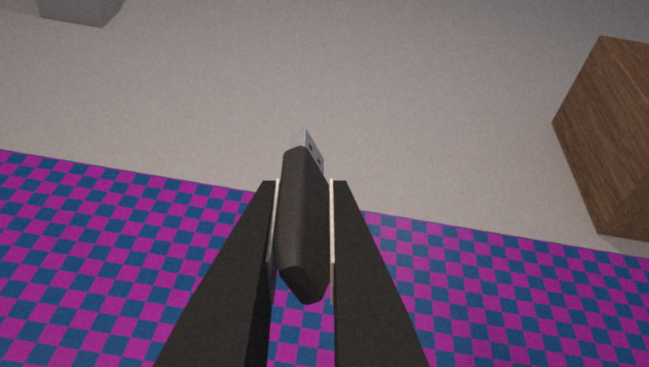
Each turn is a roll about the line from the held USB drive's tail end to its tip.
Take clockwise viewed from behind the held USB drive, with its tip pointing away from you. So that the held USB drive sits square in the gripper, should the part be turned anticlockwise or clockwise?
Clockwise
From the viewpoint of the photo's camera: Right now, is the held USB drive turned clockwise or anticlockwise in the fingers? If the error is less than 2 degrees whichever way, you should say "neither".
Anticlockwise
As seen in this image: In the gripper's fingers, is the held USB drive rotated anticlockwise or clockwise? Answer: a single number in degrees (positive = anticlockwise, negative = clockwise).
+25.2
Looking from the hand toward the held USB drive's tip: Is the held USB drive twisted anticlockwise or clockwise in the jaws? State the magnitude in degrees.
Anticlockwise, 25.2 degrees
